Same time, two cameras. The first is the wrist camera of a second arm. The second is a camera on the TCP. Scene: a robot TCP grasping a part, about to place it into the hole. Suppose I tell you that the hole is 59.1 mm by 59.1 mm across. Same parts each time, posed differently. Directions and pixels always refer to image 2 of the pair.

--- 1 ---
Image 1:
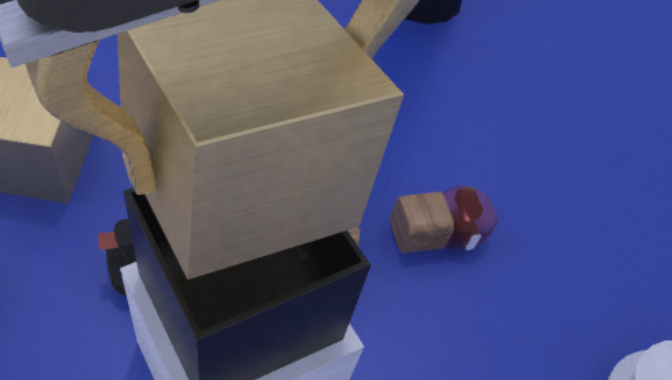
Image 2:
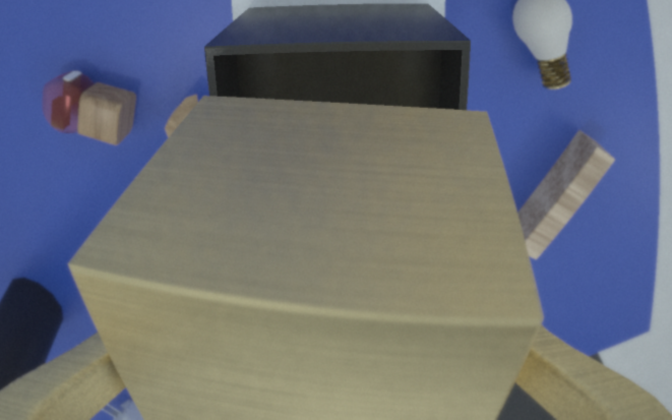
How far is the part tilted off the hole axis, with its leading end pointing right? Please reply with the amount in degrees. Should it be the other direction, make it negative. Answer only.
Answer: 7
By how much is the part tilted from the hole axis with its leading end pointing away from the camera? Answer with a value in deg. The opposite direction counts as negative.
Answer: -6
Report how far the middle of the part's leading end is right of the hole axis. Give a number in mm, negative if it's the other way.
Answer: 0
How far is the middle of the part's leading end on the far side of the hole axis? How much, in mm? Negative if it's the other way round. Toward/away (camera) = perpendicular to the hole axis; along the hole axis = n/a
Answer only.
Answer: 5
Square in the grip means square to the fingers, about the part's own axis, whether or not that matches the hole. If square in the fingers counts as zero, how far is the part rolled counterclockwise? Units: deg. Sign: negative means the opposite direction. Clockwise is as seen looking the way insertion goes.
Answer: 1
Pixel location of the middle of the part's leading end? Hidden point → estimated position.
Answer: x=340, y=216

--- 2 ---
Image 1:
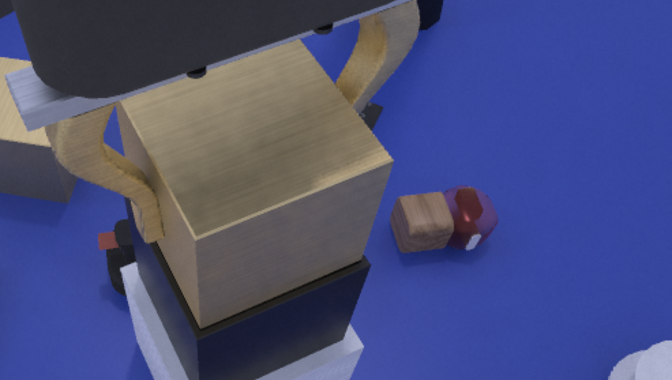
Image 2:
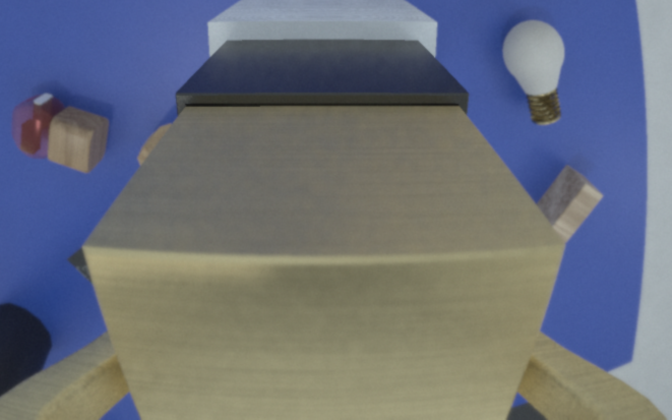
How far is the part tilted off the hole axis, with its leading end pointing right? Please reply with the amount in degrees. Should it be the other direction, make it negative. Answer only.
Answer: 0
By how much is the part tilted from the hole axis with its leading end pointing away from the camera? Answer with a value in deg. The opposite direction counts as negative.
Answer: 0
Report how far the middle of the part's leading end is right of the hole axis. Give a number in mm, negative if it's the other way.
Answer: 0
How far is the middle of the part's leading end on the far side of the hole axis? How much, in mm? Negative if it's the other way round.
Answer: 0
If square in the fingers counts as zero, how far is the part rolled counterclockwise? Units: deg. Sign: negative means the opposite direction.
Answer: 0
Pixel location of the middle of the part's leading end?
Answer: x=322, y=224

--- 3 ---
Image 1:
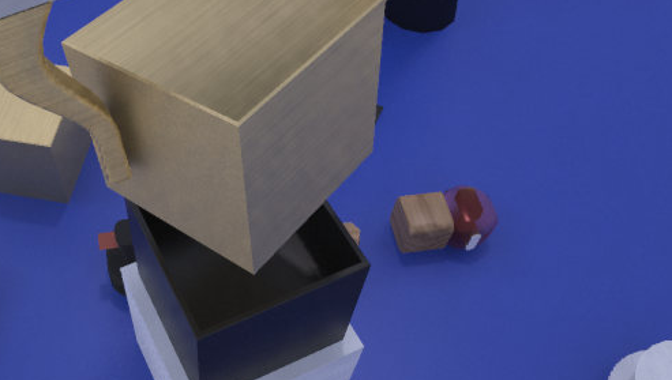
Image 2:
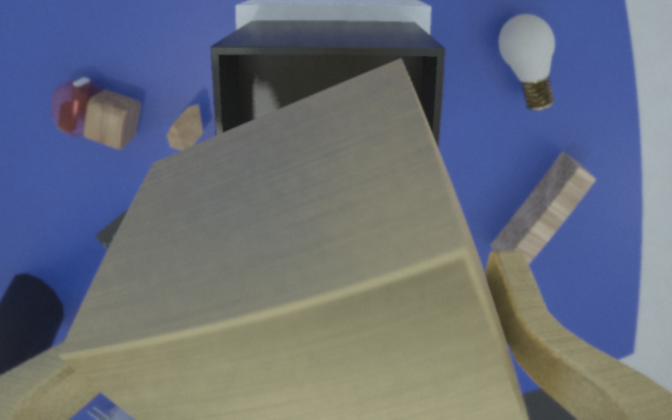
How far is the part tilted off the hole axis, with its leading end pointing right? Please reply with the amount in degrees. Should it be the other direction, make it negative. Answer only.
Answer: -3
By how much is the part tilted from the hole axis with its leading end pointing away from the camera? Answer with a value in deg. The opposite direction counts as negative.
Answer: -10
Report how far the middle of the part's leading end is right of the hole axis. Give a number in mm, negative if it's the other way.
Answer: 1
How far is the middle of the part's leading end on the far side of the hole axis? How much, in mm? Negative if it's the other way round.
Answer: 2
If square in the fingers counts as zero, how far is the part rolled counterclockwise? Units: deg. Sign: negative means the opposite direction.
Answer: 25
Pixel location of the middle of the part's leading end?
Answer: x=326, y=215
